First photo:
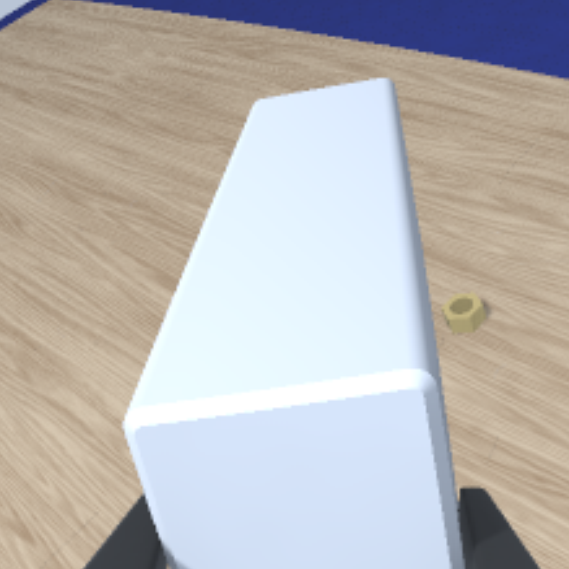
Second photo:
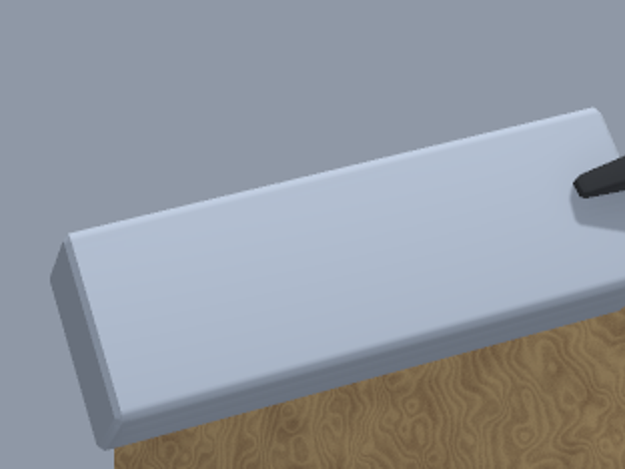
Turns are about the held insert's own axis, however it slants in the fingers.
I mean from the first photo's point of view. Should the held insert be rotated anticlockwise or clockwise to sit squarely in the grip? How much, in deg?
Clockwise, 12 deg
